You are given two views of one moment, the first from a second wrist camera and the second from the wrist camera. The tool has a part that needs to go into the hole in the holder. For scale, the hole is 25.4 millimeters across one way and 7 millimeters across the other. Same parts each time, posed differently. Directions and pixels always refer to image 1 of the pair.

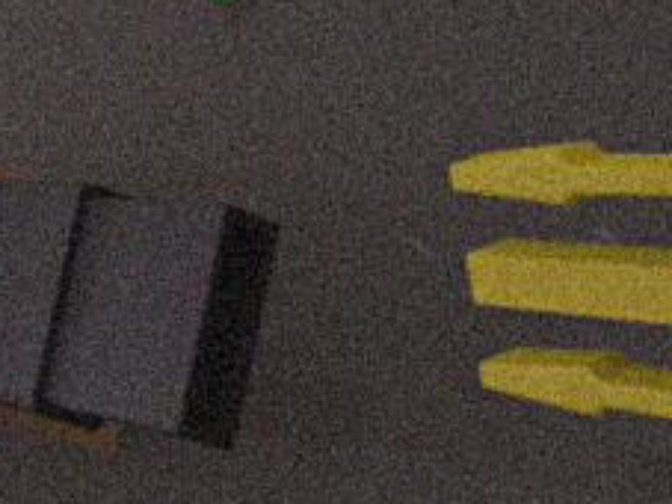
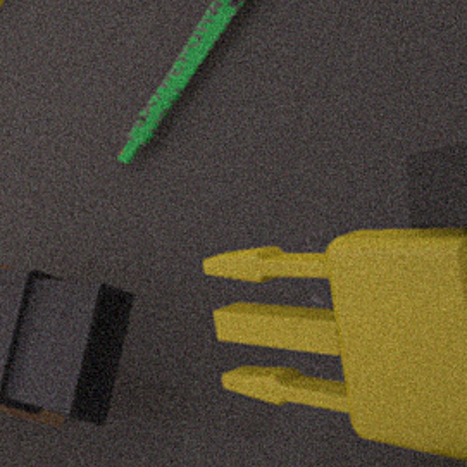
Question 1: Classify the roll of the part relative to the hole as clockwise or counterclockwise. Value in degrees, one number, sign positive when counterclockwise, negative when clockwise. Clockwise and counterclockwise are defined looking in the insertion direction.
+30
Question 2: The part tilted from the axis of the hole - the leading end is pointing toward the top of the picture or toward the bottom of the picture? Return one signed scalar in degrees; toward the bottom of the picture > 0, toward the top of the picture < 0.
0
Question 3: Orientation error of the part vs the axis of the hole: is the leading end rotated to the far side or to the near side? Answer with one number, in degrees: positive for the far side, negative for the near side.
0
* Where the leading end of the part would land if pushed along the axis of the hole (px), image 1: (217, 247)

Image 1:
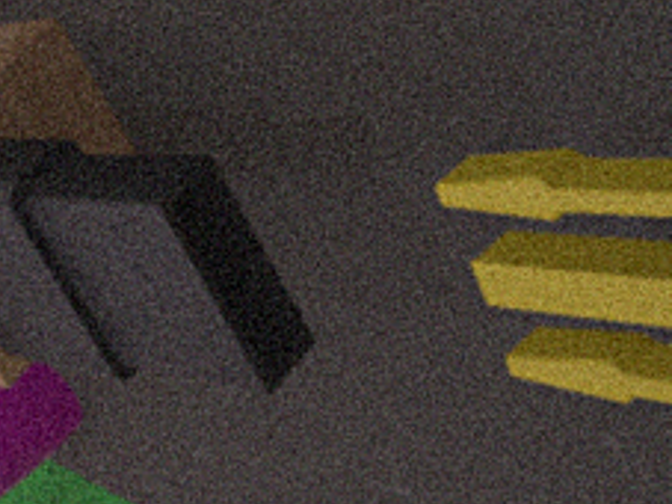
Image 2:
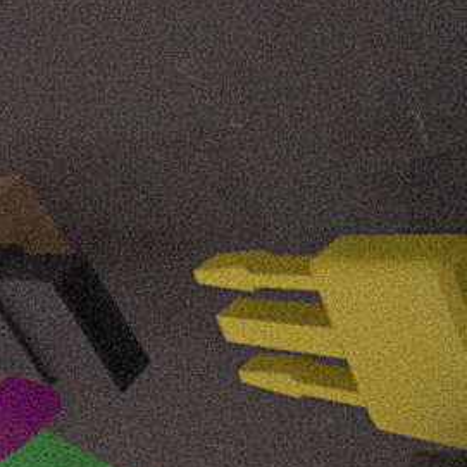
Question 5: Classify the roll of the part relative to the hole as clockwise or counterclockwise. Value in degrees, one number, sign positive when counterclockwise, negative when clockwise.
-8
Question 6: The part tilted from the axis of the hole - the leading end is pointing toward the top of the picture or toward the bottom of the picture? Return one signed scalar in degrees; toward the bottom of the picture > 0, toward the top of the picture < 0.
-1
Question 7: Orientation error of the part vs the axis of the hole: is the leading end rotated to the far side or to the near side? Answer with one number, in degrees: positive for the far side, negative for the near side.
+2
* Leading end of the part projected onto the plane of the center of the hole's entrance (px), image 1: (265, 248)
